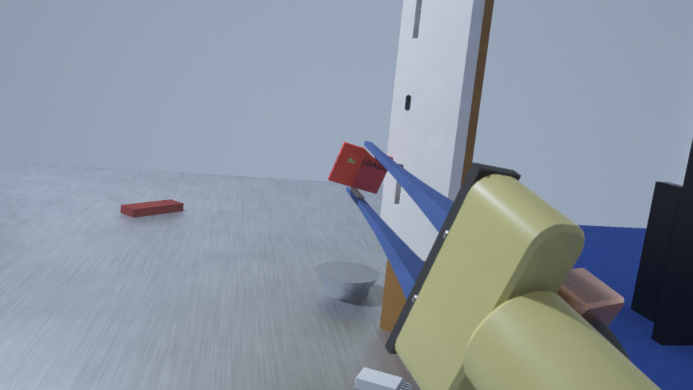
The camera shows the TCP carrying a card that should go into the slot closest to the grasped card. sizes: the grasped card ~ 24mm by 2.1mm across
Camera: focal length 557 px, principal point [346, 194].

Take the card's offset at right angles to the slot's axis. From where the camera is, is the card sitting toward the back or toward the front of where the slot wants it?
front
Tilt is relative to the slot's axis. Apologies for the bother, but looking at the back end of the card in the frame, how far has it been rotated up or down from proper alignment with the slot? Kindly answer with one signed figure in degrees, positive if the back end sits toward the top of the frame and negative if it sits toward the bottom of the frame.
+21°
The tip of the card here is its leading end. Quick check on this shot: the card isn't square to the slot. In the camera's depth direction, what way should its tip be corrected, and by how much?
Away from the camera, 26°
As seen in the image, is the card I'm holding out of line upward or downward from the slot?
upward
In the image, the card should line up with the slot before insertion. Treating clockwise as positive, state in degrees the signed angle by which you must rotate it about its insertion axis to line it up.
-19°
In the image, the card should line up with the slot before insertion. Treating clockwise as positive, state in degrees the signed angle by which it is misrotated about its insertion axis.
+19°
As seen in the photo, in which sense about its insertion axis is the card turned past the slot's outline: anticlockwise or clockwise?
clockwise
